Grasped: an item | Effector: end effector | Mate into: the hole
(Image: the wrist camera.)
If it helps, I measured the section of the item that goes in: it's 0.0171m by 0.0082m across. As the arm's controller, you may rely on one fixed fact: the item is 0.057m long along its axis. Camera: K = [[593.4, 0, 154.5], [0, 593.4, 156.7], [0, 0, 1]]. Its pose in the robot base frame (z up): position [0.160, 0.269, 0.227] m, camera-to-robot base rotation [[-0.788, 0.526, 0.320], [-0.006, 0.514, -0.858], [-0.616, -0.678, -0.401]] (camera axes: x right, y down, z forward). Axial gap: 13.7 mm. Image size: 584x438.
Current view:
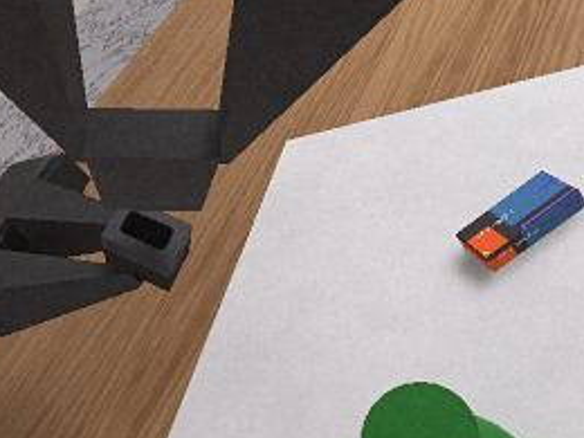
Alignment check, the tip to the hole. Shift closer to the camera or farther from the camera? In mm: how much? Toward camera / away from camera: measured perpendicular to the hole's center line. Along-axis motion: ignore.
5 mm closer

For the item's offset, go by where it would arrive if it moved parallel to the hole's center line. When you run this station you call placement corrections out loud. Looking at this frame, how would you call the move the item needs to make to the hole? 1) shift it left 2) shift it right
1

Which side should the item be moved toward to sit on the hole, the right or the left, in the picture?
left

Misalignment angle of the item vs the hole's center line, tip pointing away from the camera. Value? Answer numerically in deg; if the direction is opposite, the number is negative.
12

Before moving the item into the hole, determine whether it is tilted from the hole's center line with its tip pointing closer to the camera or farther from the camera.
Farther

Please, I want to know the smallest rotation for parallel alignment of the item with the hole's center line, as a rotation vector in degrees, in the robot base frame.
[10, 0, 8]

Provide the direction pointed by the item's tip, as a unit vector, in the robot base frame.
[0.50, -0.59, -0.63]

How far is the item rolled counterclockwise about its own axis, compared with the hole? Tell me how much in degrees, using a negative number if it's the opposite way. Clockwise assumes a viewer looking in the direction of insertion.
26

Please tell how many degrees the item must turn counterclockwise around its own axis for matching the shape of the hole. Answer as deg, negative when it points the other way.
-26

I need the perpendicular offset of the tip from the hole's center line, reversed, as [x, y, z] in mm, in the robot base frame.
[3.1, 4.2, 0.1]

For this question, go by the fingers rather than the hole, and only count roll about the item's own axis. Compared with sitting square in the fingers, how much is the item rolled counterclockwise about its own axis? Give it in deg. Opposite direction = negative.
0

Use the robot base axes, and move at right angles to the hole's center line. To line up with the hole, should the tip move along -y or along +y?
+y

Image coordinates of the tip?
(153, 200)

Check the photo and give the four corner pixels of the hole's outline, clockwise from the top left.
(131, 210), (174, 229), (163, 250), (119, 230)

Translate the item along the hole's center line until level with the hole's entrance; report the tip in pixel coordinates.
(153, 219)

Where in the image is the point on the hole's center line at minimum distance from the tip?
(146, 211)

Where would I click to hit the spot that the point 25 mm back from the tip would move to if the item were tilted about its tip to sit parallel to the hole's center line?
(152, 160)
